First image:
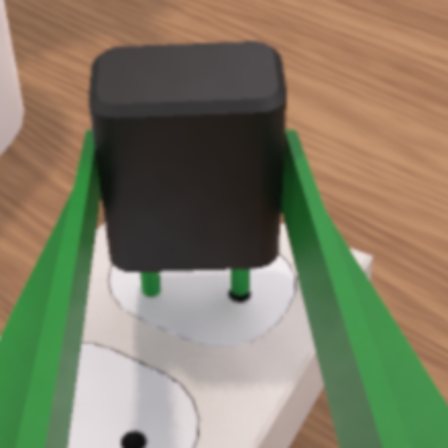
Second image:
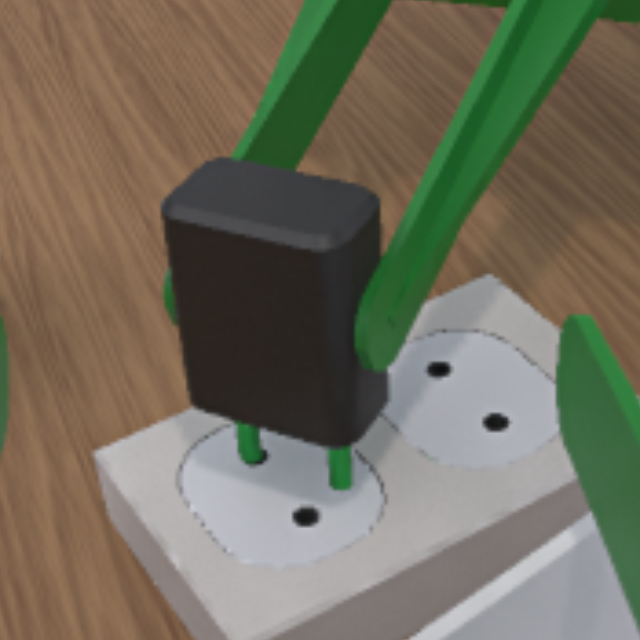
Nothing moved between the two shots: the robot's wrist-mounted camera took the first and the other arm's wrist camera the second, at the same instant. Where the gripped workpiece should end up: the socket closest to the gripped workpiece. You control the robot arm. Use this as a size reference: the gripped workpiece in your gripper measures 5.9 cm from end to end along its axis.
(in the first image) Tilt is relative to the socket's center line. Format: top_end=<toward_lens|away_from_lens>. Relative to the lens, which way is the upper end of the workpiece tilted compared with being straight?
top_end=toward_lens

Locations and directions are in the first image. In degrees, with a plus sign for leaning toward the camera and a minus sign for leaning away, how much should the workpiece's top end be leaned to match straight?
-3.1°

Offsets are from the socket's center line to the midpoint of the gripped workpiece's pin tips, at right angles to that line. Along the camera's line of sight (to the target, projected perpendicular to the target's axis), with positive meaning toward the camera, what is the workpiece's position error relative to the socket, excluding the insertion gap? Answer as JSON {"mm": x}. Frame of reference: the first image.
{"mm": 3.9}

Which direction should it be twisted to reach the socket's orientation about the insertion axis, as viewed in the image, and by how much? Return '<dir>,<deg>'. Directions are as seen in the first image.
clockwise,31.4

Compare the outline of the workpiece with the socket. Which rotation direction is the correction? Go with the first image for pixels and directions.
Clockwise

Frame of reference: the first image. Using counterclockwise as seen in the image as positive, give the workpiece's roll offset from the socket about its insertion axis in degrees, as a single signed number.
31.4

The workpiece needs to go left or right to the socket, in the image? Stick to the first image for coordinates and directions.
Right
